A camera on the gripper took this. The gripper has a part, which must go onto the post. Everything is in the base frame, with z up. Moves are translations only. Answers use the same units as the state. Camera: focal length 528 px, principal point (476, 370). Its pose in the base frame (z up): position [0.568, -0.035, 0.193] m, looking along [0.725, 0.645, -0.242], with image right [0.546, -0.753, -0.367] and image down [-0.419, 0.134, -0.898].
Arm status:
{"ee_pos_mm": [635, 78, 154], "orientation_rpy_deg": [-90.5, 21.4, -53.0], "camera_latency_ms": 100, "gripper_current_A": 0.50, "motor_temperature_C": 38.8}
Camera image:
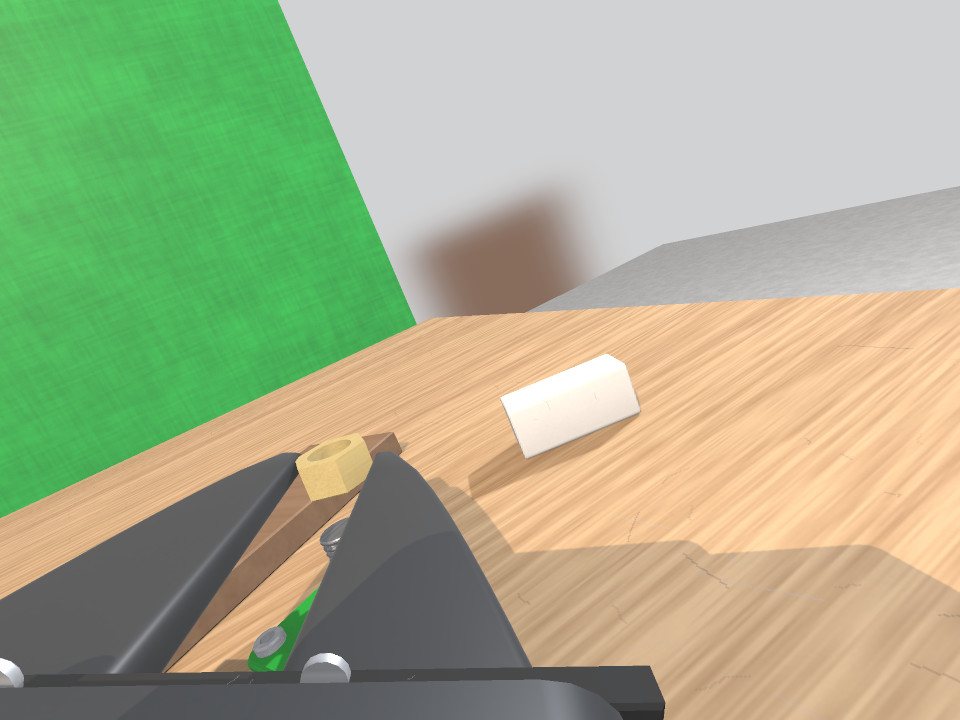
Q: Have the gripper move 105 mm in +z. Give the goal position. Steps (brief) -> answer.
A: Now at [635, 78, 154]
Move by [0, 0, 105]
x: 635 + 0 = 635
y: 78 + 0 = 78
z: 154 + 105 = 259
Final answer: [635, 78, 259]
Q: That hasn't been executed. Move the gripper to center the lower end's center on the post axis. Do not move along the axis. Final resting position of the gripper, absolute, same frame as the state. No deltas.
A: [627, 76, 154]
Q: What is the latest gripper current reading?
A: 0.50 A
